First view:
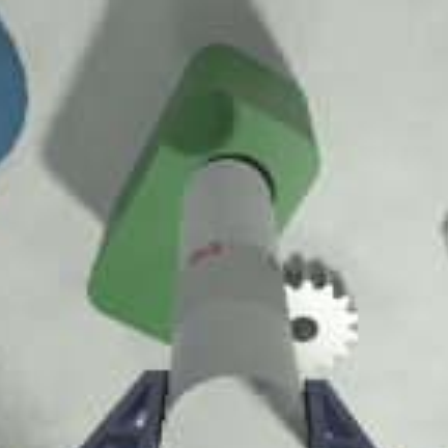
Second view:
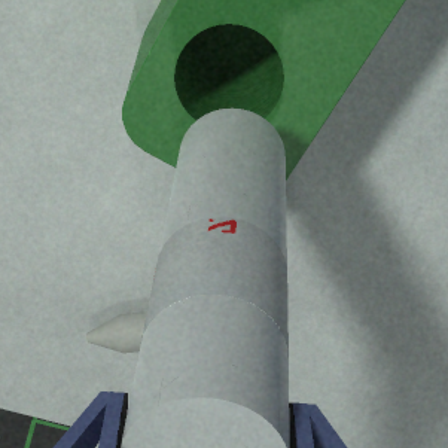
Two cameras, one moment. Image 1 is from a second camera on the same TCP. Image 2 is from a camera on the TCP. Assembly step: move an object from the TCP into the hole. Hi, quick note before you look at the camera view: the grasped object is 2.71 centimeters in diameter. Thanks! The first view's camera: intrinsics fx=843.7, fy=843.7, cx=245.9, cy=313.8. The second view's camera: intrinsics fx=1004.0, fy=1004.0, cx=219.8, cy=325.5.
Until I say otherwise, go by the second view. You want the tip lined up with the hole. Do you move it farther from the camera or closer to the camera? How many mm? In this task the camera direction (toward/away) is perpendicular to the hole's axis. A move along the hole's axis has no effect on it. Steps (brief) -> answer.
The second view: tip at [232, 157], hole at [229, 79]
The first view: tip at [226, 199], hole at [232, 194]
Let g be the gap along the axis, d the offset away from the second view's camera, and s the offset to the right in the second view
s ≈ 1.5 mm
In the second view it looks 19.3 mm out along the axis: 0.32 g + 0.95 d - 0.01 s = 19.3
In the first view it looks 1.6 mm out along the axis: 0.39 g - 0.92 d + 0.01 s = 1.6
Solving: g = 29.0 mm, d = 10.6 mm
Answer: Closer, 10.6 mm

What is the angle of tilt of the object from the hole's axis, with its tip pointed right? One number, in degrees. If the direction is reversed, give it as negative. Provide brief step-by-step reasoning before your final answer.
Tip at [232, 157]
50 mm back along its center line: [223, 254]
If it were straight, that would be at [230, 249]
The difference has a component of 6.7 px left
At about 4.68 px/mm, that's 6.7 / 4.68 = 1.4 mm
Its rear end leans asin(1.4 / 50) = 2° that way, so its tip points right
Answer: 2

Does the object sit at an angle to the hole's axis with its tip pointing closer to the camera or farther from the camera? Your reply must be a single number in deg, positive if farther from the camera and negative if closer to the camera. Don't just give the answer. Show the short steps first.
Tip at [232, 157]
50 mm back along its center line: [223, 254]
If it were straight, that would be at [230, 249]
The difference has a component of 5.2 px farther from the camera
At about 4.14 px/mm, that's 5.2 / 4.14 = 1.3 mm
Its rear end leans asin(1.3 / 50) = 1° that way, so its tip points closer to the camera
Answer: -1
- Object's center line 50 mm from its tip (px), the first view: [229, 273]
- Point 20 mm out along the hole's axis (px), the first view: [231, 219]
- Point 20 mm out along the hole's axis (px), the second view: [228, 104]
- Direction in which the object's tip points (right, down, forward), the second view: [0.05, -0.56, 0.83]
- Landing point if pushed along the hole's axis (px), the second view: [233, 116]
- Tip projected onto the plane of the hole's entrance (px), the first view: [228, 165]
